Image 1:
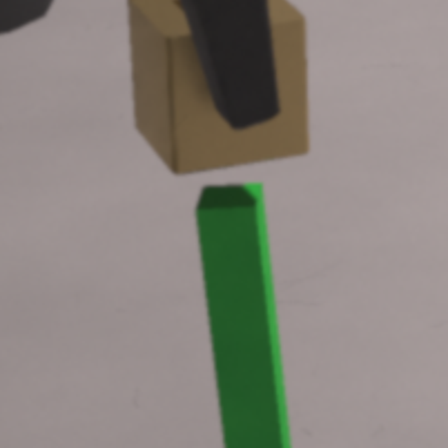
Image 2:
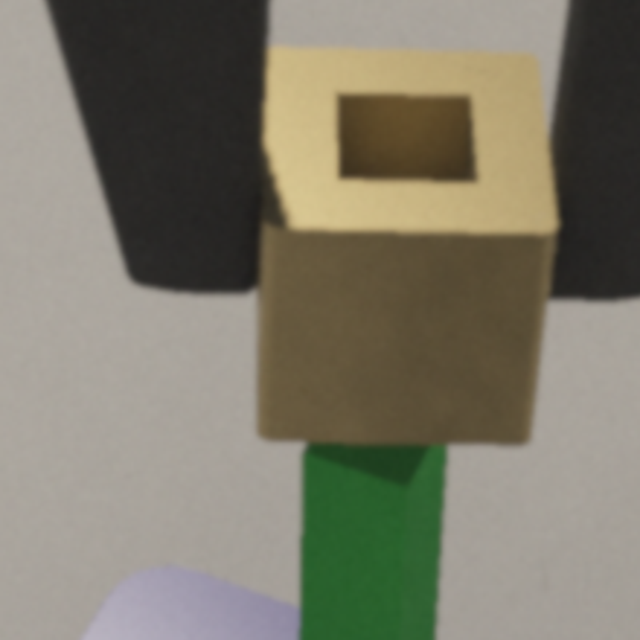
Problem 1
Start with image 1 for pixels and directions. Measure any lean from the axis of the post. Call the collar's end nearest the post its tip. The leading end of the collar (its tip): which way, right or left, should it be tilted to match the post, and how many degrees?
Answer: Right, 4°

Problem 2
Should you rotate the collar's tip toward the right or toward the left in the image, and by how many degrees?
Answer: Toward the right, 4°

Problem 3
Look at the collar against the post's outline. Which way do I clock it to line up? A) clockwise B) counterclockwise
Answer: A
